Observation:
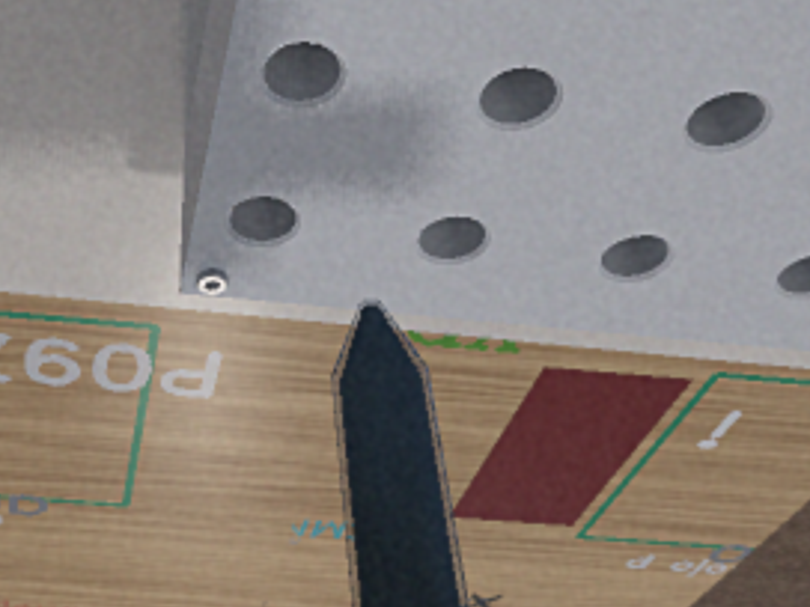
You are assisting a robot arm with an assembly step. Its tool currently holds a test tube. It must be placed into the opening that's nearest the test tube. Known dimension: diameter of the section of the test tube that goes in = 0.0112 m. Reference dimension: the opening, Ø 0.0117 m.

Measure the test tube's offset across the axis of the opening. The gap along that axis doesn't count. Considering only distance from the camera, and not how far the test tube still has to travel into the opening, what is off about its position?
It is too far from the camera
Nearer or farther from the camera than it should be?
farther
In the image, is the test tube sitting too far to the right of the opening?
Yes
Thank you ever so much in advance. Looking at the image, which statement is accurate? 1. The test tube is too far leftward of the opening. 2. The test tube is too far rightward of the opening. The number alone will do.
2
